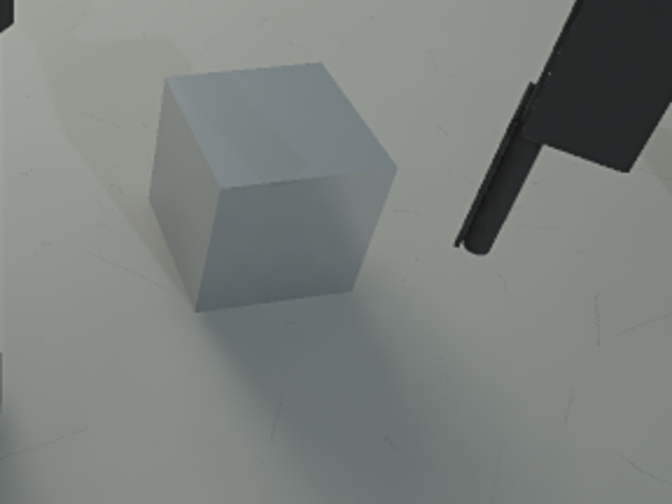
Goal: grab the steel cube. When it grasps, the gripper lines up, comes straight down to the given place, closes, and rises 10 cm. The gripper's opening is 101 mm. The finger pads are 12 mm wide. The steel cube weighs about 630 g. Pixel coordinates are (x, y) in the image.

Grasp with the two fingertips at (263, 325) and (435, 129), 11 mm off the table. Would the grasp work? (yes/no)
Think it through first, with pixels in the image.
Way in: clear.
The fingers overlap it by 33 mm from their tips.
They meet a corner or a slope.
That's too steep for friction to hold.
Answer: no
